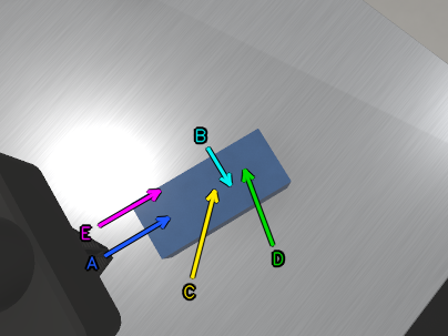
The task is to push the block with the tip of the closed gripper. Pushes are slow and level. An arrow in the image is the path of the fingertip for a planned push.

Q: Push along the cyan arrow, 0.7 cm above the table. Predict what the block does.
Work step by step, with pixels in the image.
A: The push goes from (208, 148) to (229, 184).
In the image, it goes mostly down.
The center of mass is at (213, 195).
The push's line passes right of the center of mass.
Pushing down, right of the center of mass, turns it clockwise.
Answer: It slides, and turns clockwise by about 25° (seen from above).
